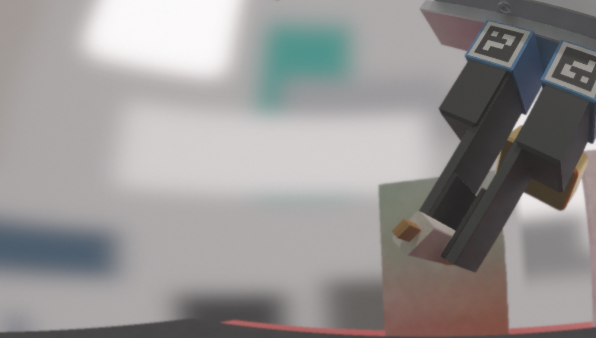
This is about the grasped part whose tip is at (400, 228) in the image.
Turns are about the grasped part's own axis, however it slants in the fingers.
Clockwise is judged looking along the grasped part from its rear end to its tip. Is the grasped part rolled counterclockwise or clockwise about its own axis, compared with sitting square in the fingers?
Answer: counterclockwise

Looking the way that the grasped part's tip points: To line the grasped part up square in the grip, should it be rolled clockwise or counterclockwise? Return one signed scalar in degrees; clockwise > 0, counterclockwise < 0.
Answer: 15

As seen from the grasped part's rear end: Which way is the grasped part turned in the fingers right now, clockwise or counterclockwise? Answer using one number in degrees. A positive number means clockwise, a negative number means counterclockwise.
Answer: -15

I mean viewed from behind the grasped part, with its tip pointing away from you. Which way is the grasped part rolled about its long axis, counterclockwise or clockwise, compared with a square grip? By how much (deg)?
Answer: counterclockwise, 15°
